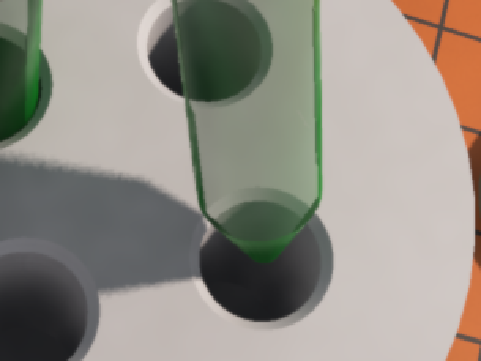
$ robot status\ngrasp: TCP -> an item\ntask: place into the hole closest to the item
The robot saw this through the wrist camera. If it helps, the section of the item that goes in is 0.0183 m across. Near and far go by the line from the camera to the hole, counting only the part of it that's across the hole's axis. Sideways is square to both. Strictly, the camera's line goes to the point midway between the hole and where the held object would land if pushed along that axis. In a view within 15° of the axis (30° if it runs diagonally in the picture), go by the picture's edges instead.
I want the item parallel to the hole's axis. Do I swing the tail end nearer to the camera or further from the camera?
nearer
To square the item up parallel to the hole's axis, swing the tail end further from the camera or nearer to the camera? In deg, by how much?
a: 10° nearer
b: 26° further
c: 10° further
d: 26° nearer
a
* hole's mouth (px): x=262, y=257
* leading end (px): x=264, y=250
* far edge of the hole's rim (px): x=290, y=205
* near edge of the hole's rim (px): x=232, y=310
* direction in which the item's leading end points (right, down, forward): [0.00, 0.71, 0.71]
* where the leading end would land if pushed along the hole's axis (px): x=261, y=255
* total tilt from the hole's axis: 20°
